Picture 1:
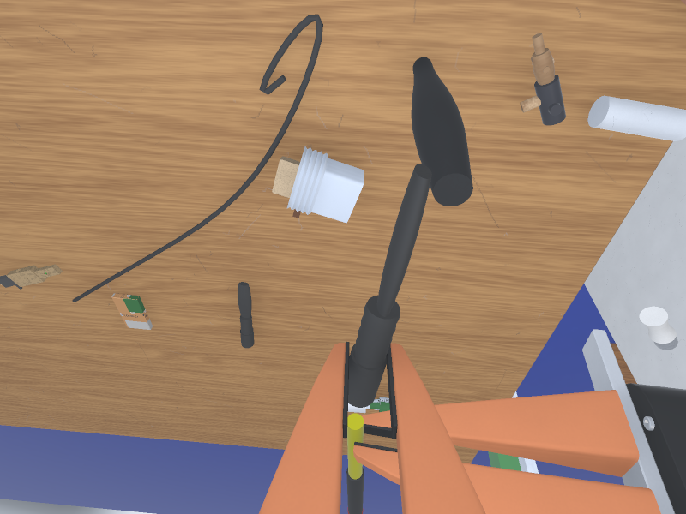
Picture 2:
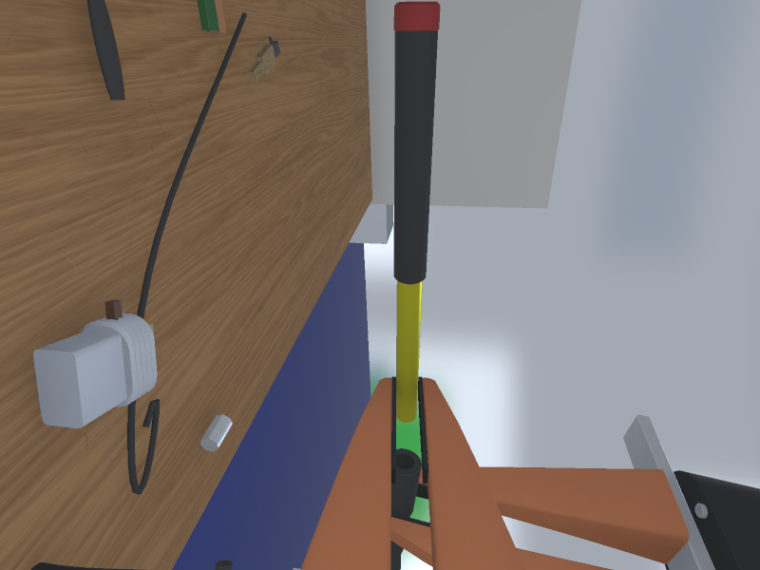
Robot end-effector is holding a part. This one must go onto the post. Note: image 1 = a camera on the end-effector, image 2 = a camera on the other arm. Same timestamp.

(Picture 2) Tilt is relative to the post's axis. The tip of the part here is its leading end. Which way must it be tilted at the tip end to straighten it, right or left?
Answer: left
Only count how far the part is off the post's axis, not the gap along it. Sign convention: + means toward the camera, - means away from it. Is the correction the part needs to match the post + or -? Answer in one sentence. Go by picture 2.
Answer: The correction is -.
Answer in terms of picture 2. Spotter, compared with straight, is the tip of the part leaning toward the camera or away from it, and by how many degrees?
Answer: Away from the camera, 9.0°
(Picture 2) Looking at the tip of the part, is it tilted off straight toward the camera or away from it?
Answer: Away
